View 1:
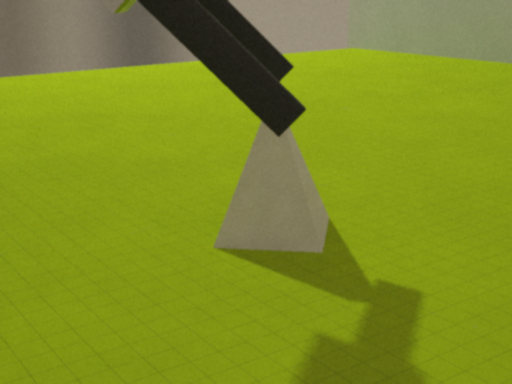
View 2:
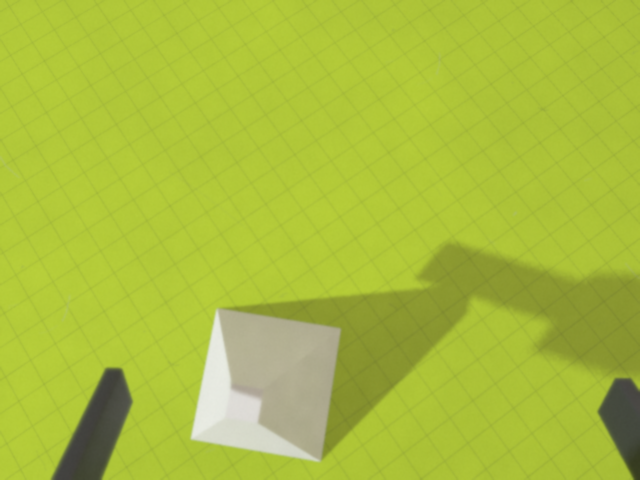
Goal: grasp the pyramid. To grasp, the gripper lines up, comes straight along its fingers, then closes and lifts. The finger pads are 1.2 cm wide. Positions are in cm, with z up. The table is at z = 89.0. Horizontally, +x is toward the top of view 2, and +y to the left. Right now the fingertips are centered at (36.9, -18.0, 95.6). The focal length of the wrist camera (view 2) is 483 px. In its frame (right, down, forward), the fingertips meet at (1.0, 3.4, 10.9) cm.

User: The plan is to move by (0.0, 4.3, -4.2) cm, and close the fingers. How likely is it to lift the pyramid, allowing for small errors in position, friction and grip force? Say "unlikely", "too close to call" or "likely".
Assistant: likely

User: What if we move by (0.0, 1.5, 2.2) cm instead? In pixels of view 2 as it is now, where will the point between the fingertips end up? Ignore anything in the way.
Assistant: (293, 404)

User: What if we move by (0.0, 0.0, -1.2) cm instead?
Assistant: (361, 384)

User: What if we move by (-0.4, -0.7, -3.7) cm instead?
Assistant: (378, 390)

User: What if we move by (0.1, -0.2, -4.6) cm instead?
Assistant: (358, 370)
